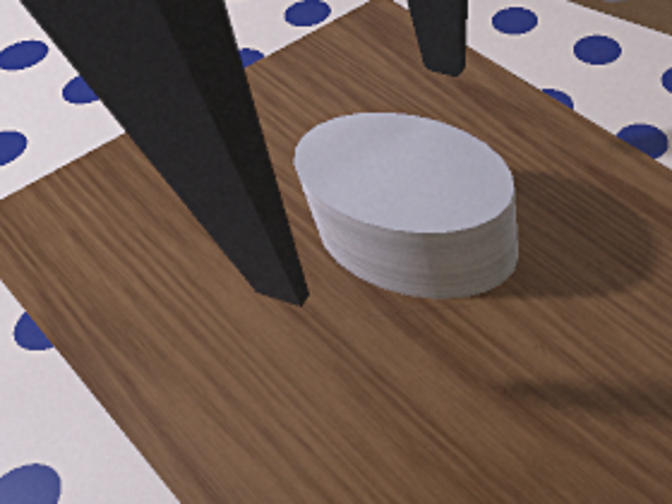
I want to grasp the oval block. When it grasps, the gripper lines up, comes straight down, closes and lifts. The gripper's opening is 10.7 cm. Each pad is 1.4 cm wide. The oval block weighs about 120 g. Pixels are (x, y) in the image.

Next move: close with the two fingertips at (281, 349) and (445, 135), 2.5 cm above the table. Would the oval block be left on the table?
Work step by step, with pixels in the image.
Way in: clear.
The fingers overlap it by 1.3 cm from their tips.
Width at the pads: 5.4 cm
Once gripped, the pads press on it head-on.
Weight: about 120 g
Center of mass: (410, 204), 0.2 cm horizontally from the middle of where it's gripped
The pads can hold that.
Answer: No
